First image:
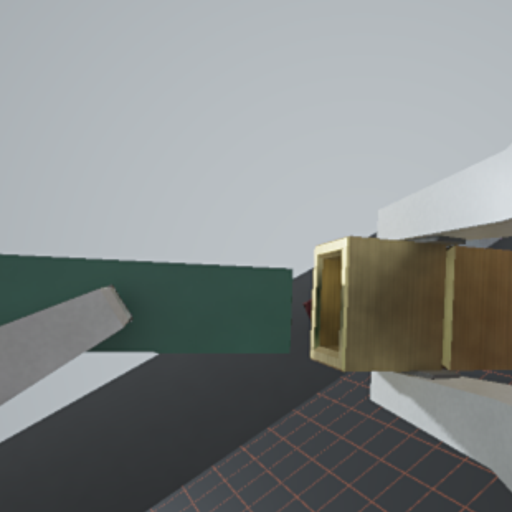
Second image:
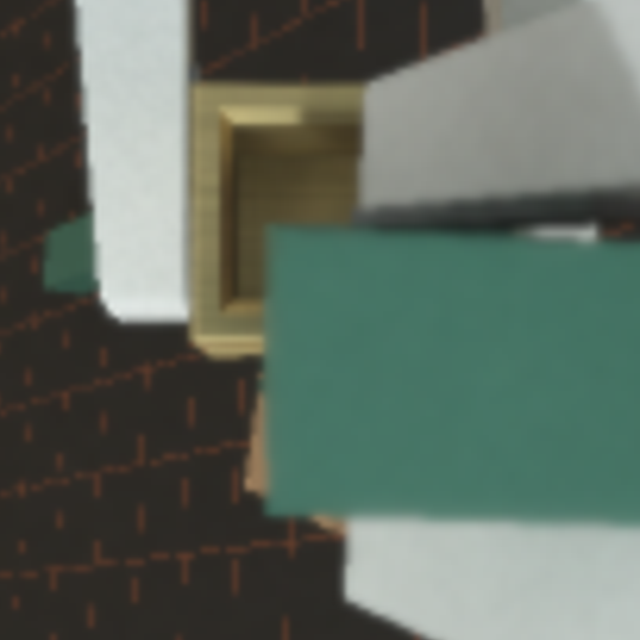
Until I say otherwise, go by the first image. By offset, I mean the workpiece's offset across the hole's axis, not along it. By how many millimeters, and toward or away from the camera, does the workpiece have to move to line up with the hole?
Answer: 6.9 mm toward the camera.
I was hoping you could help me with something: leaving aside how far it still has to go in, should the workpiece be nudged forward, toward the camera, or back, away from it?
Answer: forward
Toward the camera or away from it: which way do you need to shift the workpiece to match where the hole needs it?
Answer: Toward
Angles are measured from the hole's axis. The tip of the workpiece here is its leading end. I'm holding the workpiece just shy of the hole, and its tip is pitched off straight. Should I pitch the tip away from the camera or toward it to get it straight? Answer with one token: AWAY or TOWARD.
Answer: AWAY
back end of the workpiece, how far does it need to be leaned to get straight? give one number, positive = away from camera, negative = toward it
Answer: -6°
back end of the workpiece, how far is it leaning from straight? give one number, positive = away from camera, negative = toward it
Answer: +6°
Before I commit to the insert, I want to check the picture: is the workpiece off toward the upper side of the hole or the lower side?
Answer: It's off toward the lower side in the picture.
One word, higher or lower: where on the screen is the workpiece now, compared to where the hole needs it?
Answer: lower
